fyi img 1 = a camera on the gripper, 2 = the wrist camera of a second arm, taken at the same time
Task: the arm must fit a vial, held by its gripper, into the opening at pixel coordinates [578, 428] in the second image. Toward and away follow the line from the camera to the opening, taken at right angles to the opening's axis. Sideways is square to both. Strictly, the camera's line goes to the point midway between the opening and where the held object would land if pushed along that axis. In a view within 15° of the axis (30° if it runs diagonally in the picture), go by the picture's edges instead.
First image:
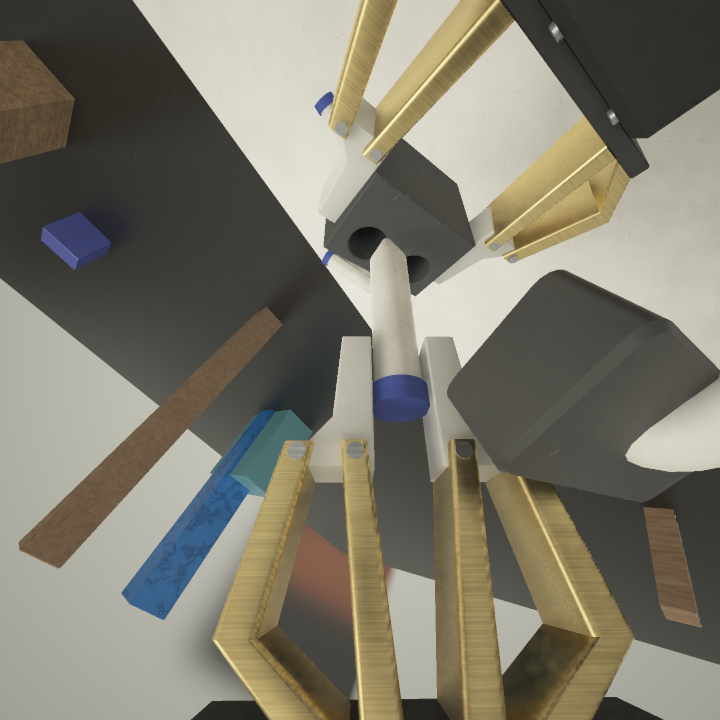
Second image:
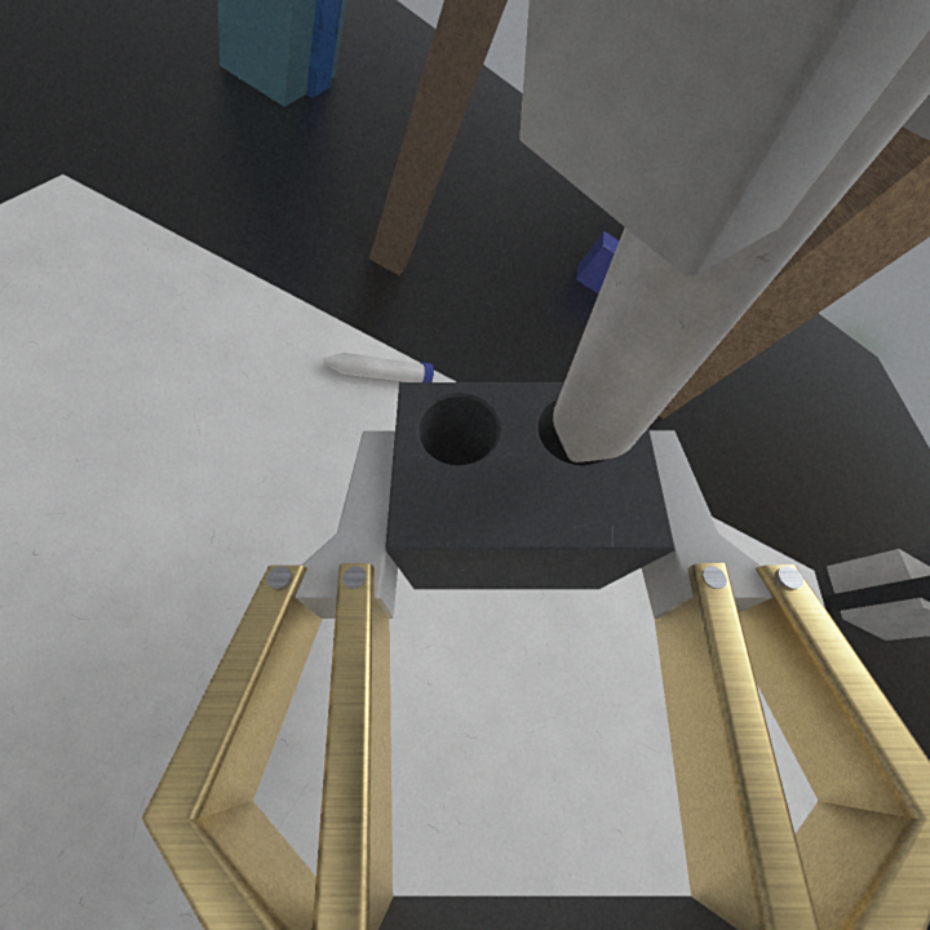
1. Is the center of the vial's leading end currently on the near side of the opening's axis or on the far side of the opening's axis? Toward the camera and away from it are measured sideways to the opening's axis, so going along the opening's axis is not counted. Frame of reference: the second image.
near side
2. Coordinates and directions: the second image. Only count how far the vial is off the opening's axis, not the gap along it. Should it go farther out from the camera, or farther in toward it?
Farther out from the camera, 10.1 mm.
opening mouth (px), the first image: (368, 245)
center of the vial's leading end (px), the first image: (386, 241)
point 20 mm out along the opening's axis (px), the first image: (369, 273)
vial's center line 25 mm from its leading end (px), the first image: (389, 279)
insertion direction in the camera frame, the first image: [0.00, -0.84, 0.54]
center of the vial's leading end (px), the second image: (576, 453)
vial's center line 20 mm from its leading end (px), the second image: (606, 403)
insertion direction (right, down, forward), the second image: [0.00, 0.42, 0.91]
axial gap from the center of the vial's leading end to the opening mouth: 6.1 mm
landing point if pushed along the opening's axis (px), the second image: (569, 465)
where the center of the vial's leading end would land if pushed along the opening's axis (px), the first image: (385, 233)
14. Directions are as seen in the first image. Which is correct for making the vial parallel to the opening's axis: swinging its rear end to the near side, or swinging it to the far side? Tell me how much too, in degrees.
1° to the far side
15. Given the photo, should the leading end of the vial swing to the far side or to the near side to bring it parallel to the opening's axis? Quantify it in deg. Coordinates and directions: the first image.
1° to the near side
